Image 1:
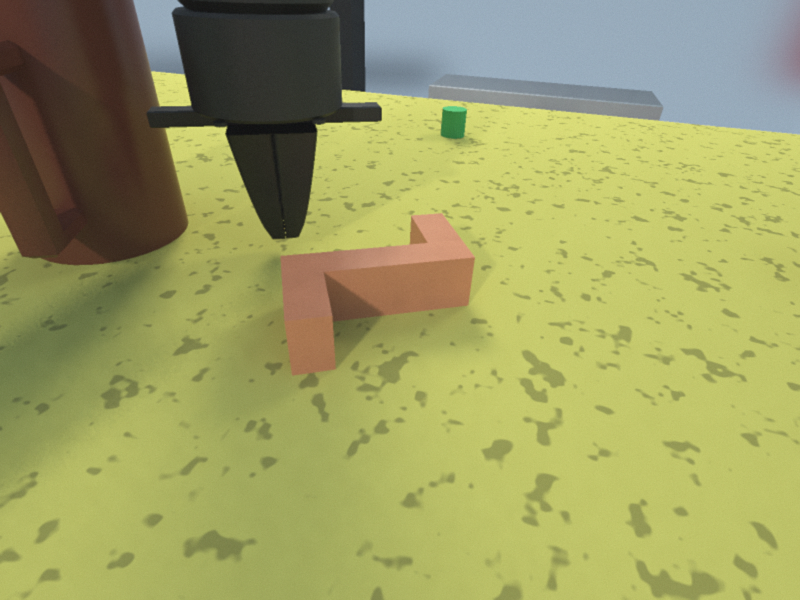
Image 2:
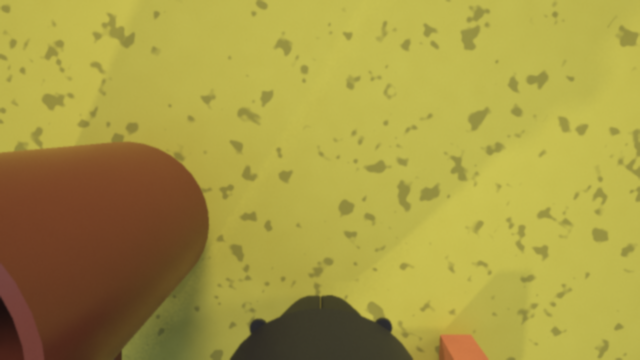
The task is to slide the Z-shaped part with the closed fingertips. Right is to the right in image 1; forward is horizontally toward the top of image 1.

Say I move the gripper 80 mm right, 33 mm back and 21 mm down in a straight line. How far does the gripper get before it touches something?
About 34 mm
